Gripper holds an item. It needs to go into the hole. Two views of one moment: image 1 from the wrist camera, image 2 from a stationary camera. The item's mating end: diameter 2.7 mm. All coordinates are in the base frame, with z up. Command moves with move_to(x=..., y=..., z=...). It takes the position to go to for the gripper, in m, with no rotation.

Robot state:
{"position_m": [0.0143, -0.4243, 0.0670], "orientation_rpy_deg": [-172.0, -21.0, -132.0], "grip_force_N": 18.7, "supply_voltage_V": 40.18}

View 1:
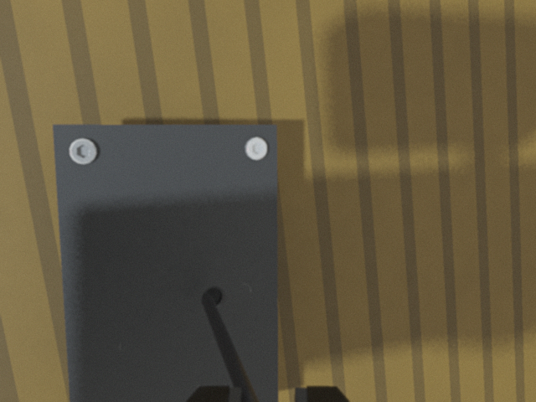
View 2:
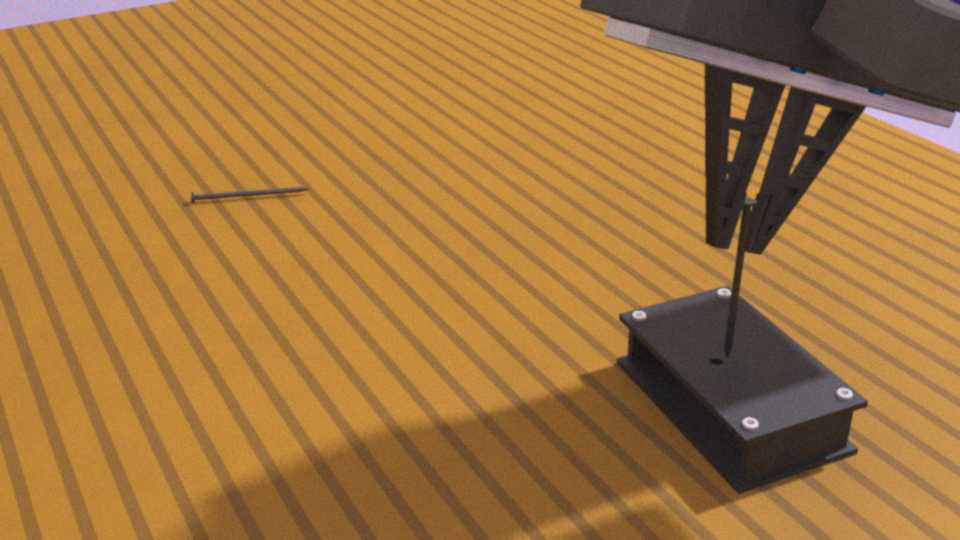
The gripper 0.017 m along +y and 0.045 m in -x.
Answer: move_to(x=-0.0307, y=-0.4073, z=0.0670)
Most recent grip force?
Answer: 18.7 N
